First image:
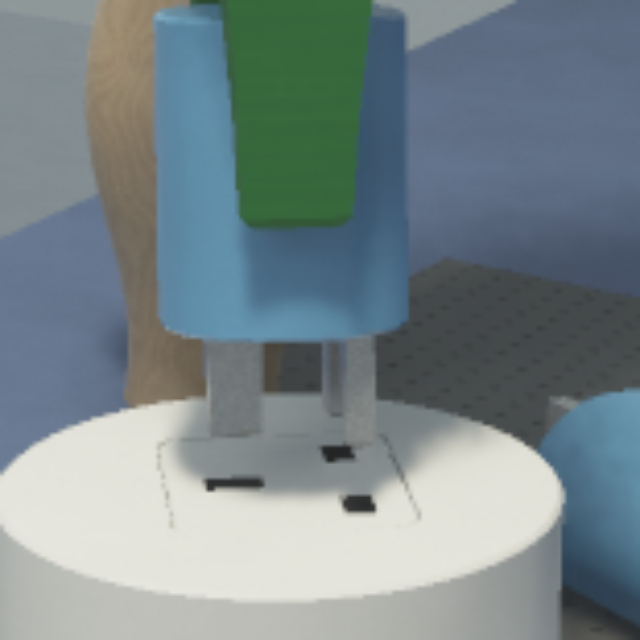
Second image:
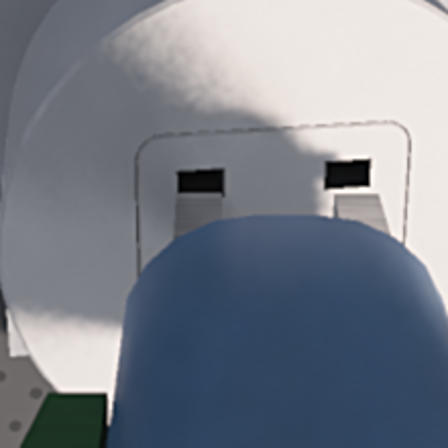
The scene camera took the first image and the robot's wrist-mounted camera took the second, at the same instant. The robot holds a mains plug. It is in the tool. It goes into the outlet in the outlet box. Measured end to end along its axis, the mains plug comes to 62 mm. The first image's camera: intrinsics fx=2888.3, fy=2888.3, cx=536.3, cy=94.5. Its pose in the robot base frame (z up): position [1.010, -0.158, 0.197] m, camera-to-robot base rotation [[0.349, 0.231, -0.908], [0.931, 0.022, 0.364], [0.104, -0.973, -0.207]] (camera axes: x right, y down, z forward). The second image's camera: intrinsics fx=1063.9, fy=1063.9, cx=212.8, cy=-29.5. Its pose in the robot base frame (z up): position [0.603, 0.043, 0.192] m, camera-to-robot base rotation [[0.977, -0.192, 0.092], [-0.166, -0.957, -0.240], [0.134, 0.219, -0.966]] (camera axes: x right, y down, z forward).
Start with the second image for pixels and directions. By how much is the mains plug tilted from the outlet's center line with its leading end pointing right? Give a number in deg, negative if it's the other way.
7

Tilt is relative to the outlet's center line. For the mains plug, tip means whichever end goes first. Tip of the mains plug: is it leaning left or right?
Right.

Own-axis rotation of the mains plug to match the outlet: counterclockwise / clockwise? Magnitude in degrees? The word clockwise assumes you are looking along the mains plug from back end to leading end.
0°

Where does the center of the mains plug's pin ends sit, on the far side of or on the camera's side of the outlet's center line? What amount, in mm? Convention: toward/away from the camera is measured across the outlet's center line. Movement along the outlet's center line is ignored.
0.5 mm to the camera's side

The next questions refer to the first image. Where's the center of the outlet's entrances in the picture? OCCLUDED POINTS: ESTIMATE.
(284, 481)

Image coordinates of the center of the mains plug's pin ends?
(284, 430)

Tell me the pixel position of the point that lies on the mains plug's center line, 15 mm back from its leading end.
(283, 331)

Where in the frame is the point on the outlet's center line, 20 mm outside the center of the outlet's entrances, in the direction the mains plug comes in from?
(285, 353)

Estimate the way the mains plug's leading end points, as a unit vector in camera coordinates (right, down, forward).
[0.00, 1.00, 0.09]

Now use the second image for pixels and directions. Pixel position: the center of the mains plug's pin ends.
(276, 263)

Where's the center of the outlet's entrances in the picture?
(273, 235)

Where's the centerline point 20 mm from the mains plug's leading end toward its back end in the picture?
(284, 353)

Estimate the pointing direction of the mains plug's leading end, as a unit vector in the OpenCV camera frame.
[0.00, -0.30, 0.95]

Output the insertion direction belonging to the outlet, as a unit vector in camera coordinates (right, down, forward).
[-0.13, -0.30, 0.95]

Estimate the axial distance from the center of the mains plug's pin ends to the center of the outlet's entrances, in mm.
7.5

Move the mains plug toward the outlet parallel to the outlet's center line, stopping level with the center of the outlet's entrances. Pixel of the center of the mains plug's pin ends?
(266, 235)

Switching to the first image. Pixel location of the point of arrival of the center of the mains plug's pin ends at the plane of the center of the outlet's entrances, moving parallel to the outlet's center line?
(284, 478)
